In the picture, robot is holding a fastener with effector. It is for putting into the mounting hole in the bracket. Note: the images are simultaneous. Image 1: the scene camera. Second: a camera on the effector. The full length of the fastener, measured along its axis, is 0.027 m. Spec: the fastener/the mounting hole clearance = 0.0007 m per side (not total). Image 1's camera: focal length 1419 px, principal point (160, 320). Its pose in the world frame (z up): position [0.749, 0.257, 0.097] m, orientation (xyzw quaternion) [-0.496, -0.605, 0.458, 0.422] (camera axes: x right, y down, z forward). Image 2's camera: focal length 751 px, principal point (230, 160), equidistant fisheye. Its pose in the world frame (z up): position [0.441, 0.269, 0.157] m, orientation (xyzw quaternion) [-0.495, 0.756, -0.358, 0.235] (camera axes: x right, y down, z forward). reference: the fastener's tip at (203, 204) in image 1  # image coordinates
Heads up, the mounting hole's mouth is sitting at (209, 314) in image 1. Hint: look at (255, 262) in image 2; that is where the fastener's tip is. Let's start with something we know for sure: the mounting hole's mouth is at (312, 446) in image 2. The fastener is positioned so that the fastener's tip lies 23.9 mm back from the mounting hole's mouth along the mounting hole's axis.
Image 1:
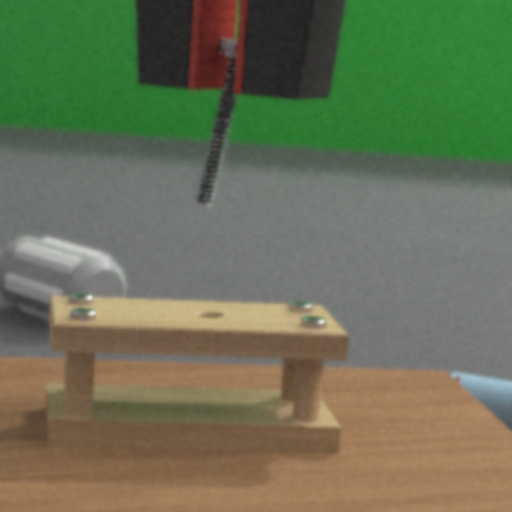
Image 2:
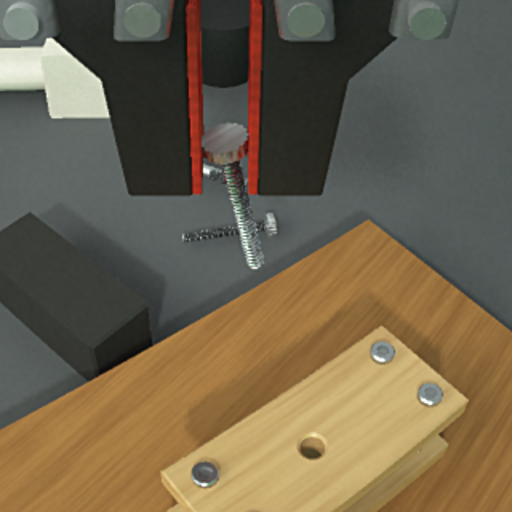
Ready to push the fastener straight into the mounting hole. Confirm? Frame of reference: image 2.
Not yet. Tilt the fastener's top 11 deg right, pivoting on its tip. Shift the fastener 13 mm right and 21 mm towards the camera. Then push it straight in.

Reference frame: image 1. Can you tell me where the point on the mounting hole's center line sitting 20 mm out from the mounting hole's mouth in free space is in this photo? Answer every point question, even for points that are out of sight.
(216, 207)

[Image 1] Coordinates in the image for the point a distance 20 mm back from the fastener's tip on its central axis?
(231, 85)

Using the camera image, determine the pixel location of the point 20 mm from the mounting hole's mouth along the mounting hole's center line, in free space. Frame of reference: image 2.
(323, 383)

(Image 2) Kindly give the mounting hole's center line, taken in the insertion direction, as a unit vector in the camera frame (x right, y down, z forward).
[0.00, 0.77, 0.63]

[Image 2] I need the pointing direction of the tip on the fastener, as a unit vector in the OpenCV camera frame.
[0.19, 0.76, 0.62]

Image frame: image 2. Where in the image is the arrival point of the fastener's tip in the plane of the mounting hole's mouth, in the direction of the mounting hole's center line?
(252, 346)

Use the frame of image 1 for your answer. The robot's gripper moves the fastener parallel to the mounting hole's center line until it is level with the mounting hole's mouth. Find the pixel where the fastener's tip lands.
(194, 344)

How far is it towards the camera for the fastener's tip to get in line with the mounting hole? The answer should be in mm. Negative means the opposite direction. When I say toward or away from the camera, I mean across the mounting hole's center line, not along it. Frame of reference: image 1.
-24

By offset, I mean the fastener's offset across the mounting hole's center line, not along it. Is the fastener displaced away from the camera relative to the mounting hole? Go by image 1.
No

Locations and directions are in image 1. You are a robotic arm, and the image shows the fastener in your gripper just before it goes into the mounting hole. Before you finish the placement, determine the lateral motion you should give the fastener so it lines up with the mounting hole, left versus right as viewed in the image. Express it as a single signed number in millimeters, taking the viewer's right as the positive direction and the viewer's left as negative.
+2 mm

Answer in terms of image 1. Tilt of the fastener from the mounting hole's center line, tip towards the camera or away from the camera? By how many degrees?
away, 6 deg
